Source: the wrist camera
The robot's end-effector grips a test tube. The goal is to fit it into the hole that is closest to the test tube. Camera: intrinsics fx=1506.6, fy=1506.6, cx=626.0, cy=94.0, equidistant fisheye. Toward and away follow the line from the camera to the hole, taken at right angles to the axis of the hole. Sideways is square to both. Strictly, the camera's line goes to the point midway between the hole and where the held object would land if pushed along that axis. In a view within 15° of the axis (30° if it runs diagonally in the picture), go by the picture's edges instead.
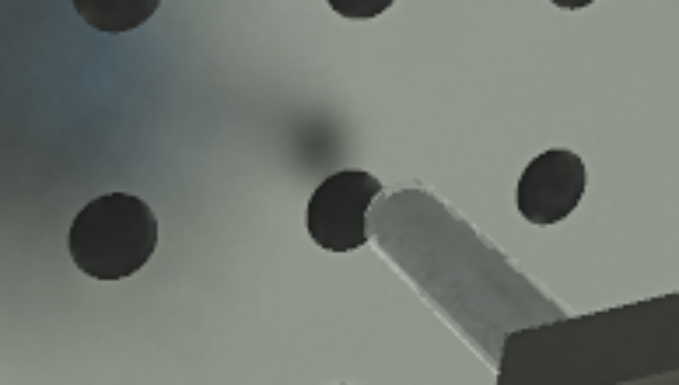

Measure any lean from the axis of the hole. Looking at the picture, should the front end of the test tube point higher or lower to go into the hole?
lower
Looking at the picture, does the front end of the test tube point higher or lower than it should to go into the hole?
higher
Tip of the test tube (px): (400, 216)
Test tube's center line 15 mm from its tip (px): (469, 281)
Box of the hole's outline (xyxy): [306, 169, 386, 251]
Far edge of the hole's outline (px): (374, 234)
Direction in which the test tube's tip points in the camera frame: [-0.53, -0.33, 0.78]
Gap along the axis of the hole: 9.6 mm
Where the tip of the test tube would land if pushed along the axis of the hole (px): (359, 181)
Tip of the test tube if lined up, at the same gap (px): (386, 247)
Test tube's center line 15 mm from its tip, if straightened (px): (474, 278)
